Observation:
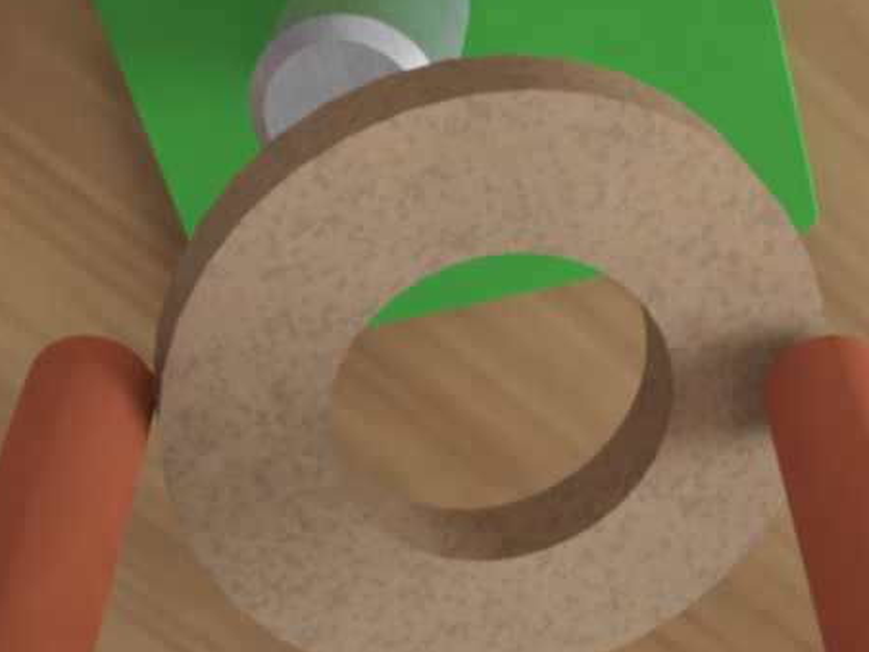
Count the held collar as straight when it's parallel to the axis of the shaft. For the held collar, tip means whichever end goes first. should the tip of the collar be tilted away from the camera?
no
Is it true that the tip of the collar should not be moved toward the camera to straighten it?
No
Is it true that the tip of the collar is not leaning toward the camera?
Yes
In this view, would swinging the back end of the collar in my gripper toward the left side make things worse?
No
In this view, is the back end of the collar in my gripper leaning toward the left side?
No
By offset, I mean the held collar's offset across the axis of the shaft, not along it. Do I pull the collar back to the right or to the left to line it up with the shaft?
left
